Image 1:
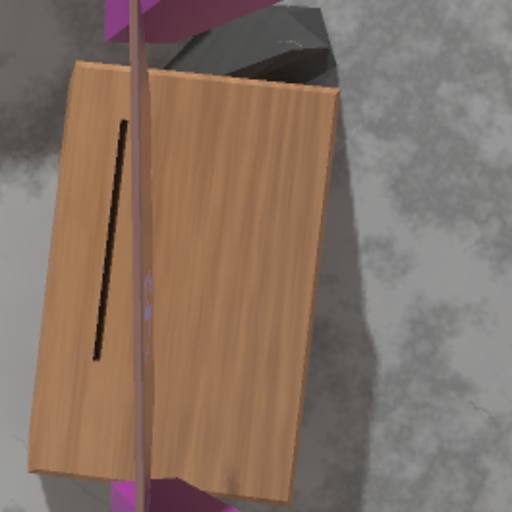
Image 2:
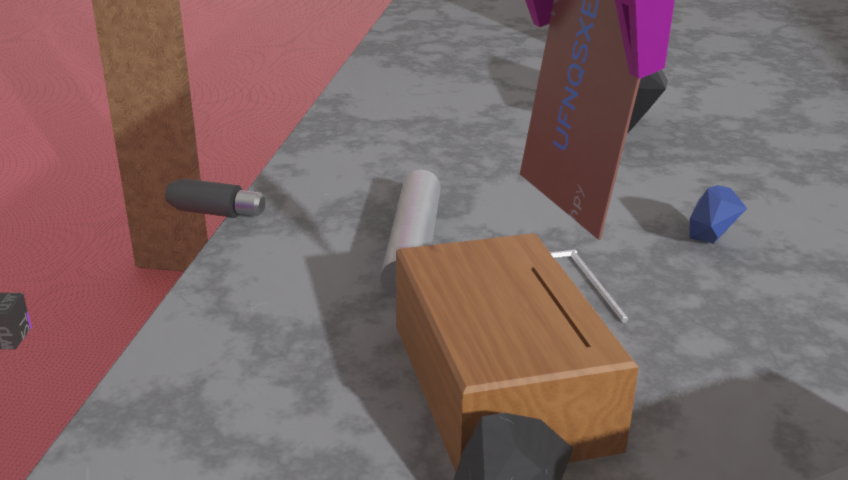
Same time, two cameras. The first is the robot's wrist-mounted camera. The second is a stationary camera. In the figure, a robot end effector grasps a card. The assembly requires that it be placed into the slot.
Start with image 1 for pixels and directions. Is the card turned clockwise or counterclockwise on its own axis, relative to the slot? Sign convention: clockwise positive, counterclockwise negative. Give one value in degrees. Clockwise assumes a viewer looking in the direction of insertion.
-7

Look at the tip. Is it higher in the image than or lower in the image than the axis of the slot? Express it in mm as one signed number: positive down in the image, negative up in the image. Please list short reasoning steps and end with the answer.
Tip at (150,247), slot at (110,240)
Gap along the axis ≈ 39.9 mm
Pushed straight in, it lands at (126,243)
Its miss has a component of 2.7 px down in the image
Scale that way ≈ 4.45 px/mm
Offset = 2.7 / 4.45 = 0.6 mm
Answer: 0.6

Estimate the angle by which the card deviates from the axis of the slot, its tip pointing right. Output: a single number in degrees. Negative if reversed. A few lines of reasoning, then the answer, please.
Tip at (150,247)
50 mm back along its center line: (145,259)
If it were straight, that would be at (201,256)
The difference has a component of 55.9 px left
At about 7.84 px/mm, that's 55.9 / 7.84 = 7.1 mm
Its tail end leans asin(7.1 / 50) = 8° that way, so its tip points right
Answer: 8
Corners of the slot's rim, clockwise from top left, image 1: (120,121), (128,122), (100,359), (93,358)
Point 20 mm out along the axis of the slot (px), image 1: (119,242)
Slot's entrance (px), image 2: (557,304)
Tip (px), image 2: (557,205)
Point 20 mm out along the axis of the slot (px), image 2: (562,255)
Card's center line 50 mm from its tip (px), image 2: (589,59)
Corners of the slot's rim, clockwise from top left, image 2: (529,267), (534,267), (590,345), (585,346)
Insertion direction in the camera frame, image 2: [-0.01, 0.88, 0.48]
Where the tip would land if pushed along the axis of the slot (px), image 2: (548,305)
